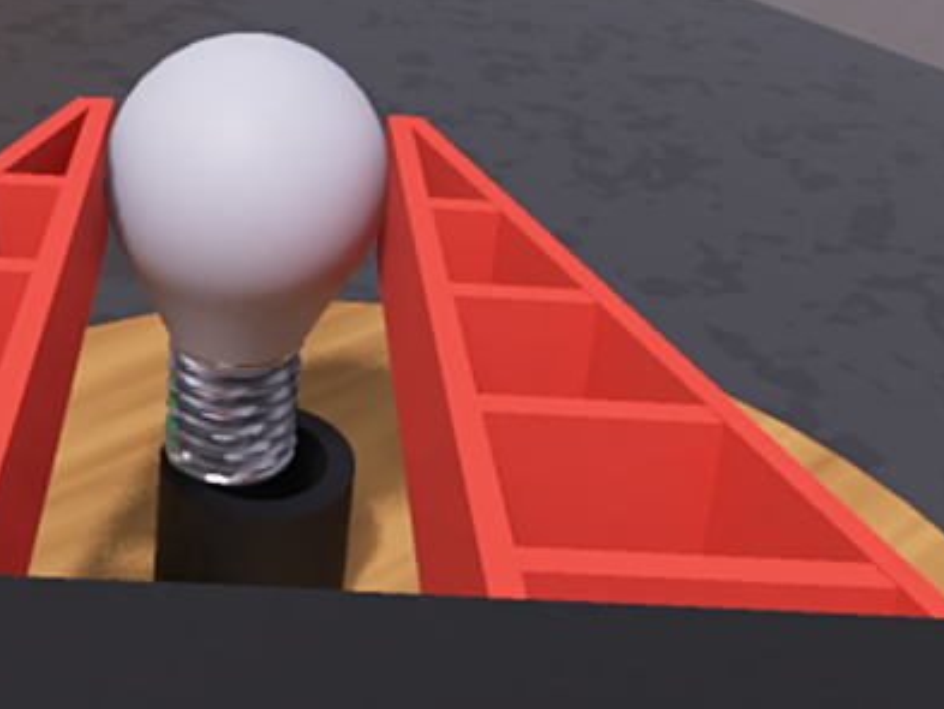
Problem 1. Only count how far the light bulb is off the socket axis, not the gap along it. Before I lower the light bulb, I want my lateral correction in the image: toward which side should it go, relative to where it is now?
The right.
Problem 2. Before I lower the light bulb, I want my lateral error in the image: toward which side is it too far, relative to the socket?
The left.
